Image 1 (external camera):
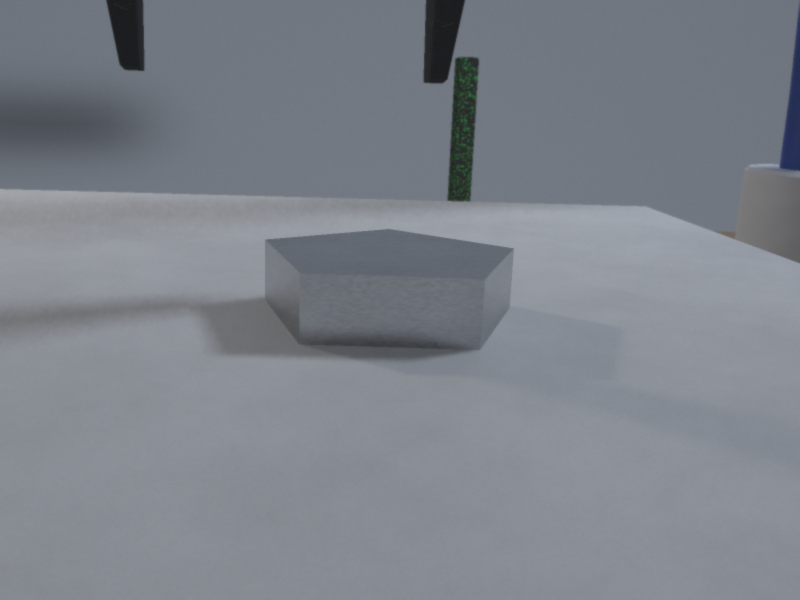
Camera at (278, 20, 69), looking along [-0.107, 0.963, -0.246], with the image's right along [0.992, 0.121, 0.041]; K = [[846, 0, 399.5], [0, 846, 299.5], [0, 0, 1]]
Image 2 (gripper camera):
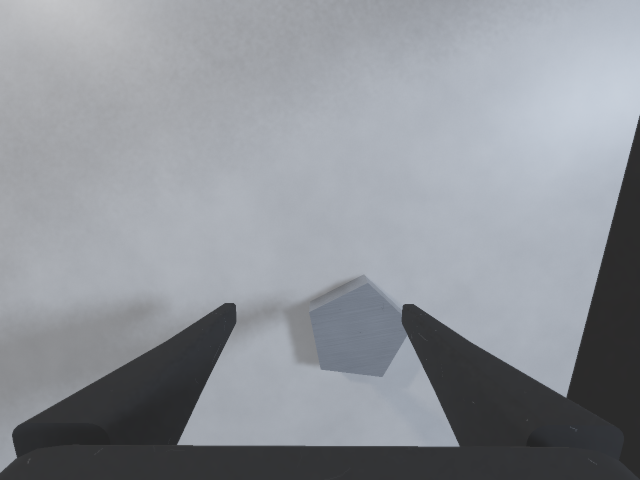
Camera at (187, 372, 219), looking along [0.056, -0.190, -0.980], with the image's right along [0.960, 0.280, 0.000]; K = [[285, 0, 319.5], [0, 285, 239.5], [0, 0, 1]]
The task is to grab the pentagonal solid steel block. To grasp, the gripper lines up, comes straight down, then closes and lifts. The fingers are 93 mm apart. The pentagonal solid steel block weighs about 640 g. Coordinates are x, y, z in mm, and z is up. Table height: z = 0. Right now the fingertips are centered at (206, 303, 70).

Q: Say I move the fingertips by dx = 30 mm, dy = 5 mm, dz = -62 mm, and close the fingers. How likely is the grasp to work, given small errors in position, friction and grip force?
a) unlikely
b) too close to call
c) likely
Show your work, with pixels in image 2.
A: Open fingertips: (298, 280) and (418, 281)
Their height above the table: 8 mm
Way in: clear.
The fingers overlap it by 12 mm from their tips.
They meet a corner or a slope.
That's too steep for friction to hold.
Answer: a
